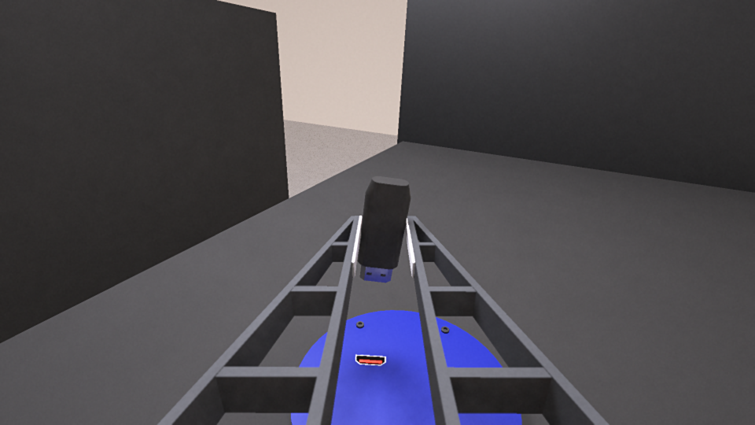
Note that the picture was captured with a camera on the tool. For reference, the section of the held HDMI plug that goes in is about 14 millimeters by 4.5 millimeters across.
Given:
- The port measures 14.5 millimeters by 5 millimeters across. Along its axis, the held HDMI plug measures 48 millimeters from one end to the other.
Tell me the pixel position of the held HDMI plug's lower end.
(375, 278)
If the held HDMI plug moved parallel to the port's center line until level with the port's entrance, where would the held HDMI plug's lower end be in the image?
(371, 355)
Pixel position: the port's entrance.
(370, 360)
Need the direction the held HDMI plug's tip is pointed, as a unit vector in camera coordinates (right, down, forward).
[-0.13, 0.86, 0.49]
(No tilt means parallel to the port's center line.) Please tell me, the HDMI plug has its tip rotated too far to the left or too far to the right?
Too far to the left.
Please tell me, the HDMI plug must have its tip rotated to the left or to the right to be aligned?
To the right.
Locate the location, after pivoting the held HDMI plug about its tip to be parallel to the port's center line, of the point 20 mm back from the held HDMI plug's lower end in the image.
(377, 239)
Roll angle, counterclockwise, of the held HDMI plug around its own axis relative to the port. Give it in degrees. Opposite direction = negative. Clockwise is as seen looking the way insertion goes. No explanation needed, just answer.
1
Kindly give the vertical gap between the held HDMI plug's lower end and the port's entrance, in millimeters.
47.2
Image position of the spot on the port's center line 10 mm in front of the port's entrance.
(371, 345)
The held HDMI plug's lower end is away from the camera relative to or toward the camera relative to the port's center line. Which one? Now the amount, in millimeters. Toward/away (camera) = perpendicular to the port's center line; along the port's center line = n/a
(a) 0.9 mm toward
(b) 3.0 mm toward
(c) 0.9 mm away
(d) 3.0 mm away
d
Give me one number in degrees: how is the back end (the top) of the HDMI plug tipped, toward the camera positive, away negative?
+4°
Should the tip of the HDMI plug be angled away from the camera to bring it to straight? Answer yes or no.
no
